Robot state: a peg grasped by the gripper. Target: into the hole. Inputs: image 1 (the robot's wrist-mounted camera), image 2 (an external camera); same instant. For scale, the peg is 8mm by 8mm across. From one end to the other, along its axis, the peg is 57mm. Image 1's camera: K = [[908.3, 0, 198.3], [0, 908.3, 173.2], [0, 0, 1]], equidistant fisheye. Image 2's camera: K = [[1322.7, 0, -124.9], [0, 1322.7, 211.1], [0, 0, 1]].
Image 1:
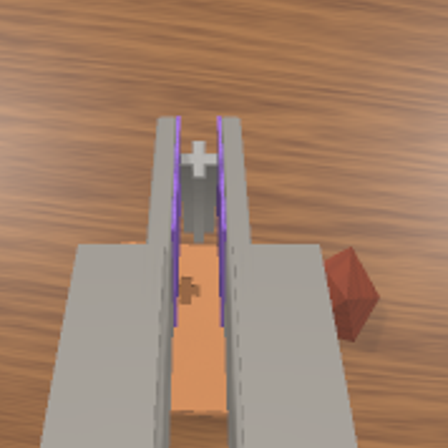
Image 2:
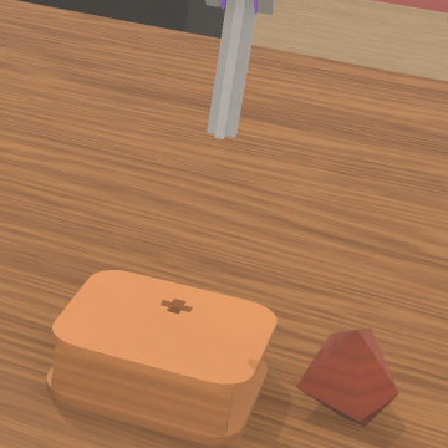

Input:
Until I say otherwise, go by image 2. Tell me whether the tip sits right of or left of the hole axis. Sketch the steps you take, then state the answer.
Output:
Tip at x=221, y=134, hole at x=176, y=306
Gap along the axis ≈ 53.5 mm
Pushed straight in, it lands at x=194, y=302
Its miss has a component of 17.1 px right
Scale that way ≈ 3.46 px/mm
Offset = 17.1 / 3.46 = 4.9 mm
Answer: right
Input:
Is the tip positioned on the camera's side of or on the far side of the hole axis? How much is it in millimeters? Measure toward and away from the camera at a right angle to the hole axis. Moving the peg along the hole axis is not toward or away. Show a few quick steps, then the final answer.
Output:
Image 2: tip at x=221, y=134, hole at x=176, y=306
Image 1: tip at x=199, y=228, hole at x=185, y=290
Let g be the gap along the axis, d the offset away from image 2's camera, and s the offset to the right in image 2
s ≈ 4.9 mm
In image 2 it looks 49.8 mm out along the axis: 0.89 g + 0.45 d = 49.8
In image 1 it looks 16.1 mm out along the axis: 0.22 g + 0.97 d + 0.06 s = 16.1
Solving: g = 53.9 mm, d = 4.1 mm
Answer: 4.1 mm to the far side
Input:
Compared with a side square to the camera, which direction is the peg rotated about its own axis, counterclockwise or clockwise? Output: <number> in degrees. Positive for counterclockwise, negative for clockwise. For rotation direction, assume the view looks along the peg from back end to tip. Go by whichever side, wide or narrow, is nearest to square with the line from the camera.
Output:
-7
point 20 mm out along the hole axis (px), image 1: x=184, y=275
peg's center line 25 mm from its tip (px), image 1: x=199, y=201
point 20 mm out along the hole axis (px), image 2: x=185, y=245
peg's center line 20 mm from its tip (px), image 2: x=232, y=67
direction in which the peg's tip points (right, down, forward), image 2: [-0.03, 0.90, 0.43]
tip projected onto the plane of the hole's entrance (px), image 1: x=199, y=275
